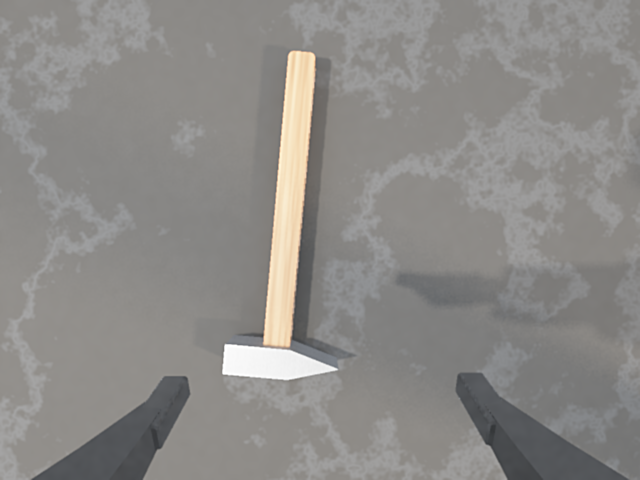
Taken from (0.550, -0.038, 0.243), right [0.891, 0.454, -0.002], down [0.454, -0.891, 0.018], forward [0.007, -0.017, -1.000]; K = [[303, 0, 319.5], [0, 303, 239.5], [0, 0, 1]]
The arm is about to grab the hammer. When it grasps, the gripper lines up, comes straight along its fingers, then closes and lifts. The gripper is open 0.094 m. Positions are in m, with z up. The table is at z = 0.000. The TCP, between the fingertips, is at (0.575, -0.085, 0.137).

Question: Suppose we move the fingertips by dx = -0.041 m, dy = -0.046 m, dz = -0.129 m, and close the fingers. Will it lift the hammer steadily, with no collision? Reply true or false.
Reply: true

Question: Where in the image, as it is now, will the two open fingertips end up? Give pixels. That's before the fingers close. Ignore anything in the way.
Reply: (187, 331) and (307, 330)

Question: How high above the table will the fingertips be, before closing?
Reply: 0.007 m
